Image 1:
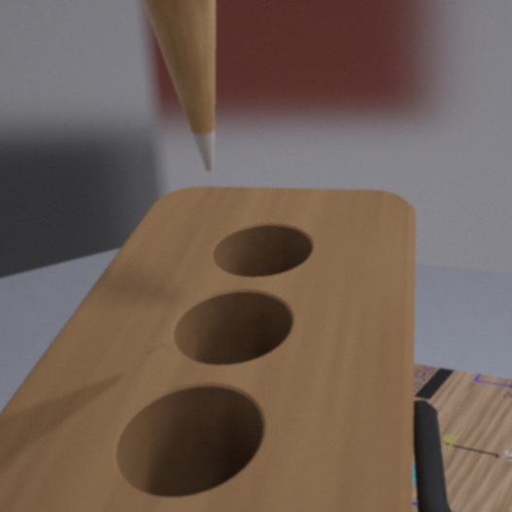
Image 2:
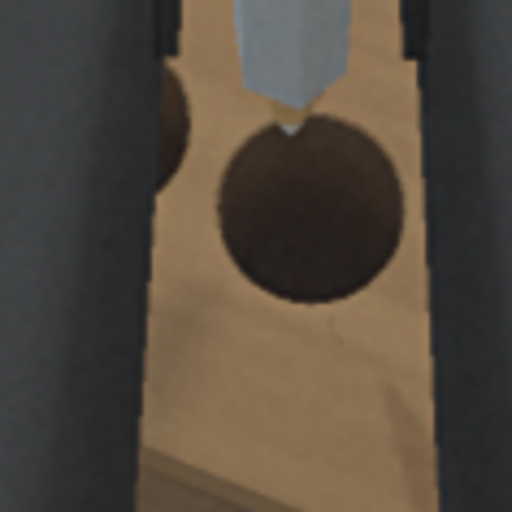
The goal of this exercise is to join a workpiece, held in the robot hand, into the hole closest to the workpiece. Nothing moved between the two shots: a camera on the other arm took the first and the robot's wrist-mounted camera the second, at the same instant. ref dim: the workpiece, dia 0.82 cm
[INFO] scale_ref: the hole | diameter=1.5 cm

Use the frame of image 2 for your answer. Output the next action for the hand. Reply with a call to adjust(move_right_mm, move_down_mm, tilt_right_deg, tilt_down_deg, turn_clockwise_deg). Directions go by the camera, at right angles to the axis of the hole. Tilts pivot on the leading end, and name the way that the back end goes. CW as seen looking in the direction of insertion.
adjust(1.7, 0.5, 0, 0, 0)
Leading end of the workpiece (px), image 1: [210, 169]
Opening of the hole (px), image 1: [233, 324]
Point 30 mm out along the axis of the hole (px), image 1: [191, 92]
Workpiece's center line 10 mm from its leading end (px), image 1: [194, 79]
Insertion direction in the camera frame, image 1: [0.00, 0.81, 0.58]
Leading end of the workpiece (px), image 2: [290, 128]
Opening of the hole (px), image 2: [311, 208]
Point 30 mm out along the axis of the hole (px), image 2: [314, 98]
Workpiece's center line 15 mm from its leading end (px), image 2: [291, 66]
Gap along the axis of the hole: 20.7 mm
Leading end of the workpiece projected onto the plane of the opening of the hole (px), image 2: [290, 201]
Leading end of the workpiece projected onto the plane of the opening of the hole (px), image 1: [235, 315]
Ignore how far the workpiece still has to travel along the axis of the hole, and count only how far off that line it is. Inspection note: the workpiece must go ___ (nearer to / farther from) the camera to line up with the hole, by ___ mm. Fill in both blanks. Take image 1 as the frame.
Nearer to, 1.7 mm
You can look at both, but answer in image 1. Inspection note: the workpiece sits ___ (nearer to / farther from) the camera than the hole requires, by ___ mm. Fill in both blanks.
Farther from, 1.7 mm
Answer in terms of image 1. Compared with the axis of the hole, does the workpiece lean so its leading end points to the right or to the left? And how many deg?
0°
